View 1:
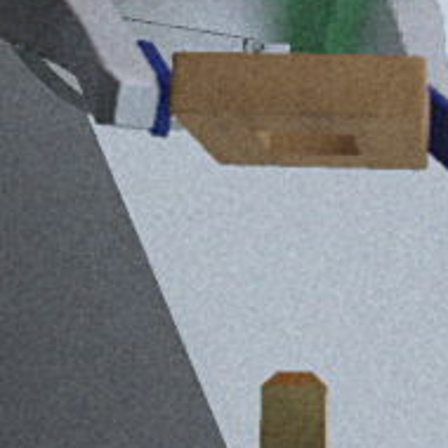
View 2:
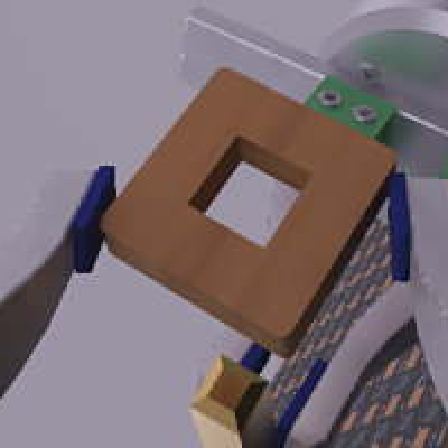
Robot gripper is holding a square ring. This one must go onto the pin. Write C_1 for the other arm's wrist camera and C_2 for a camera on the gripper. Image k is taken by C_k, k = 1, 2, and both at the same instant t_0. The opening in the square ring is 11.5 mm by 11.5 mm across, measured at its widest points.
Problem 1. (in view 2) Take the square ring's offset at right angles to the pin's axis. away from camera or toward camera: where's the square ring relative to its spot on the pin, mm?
away from camera, 12 mm
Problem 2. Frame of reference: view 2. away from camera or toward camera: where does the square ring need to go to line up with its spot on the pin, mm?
toward camera, 12 mm
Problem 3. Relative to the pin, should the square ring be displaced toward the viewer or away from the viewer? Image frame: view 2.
Toward the viewer
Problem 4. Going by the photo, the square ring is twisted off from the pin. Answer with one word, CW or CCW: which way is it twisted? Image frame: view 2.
CW
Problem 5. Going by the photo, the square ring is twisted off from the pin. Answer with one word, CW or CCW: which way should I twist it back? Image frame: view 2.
CCW
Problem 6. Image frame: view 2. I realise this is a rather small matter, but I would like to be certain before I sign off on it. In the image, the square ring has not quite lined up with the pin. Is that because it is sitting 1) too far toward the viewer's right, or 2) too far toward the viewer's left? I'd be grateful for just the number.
1
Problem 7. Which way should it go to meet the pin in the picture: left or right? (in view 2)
Left
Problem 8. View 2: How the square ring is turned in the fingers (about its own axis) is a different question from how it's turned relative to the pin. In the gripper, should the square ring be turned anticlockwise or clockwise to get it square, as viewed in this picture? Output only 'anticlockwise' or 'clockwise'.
anticlockwise
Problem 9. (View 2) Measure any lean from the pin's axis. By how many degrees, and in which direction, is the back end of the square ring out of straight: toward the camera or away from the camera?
2.1°, away from the camera
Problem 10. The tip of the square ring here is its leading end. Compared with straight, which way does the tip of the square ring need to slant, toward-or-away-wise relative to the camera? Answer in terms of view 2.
Away from the camera
